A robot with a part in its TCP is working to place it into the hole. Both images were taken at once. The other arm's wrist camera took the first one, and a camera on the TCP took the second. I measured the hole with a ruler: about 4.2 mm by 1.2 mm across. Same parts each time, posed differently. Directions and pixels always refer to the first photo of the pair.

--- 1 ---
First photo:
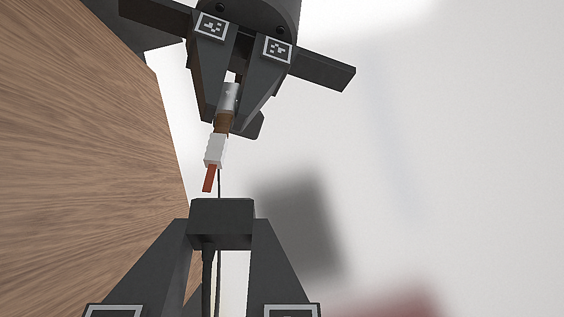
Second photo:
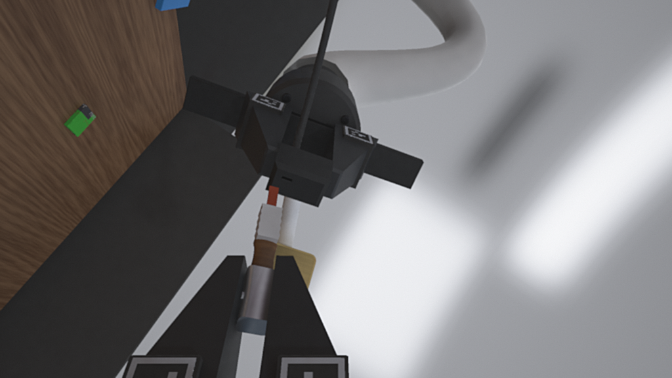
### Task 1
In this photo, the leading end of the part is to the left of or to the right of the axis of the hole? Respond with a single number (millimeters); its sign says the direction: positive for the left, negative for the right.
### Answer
3.8
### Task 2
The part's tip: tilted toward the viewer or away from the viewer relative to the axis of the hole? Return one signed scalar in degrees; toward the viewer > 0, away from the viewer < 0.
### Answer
-3
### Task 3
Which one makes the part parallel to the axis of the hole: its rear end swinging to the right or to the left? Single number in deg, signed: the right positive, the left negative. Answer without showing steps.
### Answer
-6
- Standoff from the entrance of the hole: 7.6 mm

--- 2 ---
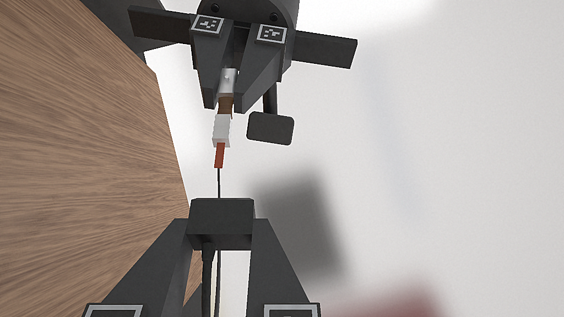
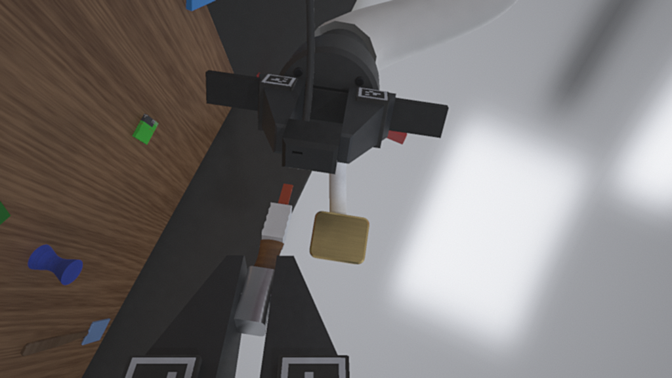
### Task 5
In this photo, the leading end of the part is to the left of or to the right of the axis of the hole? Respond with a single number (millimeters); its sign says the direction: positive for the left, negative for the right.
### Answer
0.0
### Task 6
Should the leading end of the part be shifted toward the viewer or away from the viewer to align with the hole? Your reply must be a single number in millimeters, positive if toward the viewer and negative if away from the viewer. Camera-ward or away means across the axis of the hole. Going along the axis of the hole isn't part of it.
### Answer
-0.2
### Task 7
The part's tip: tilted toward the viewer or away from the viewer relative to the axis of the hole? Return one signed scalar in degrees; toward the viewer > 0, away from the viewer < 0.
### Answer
0
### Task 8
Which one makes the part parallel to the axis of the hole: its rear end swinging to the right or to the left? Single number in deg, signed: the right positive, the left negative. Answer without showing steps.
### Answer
0
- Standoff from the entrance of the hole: 19.9 mm
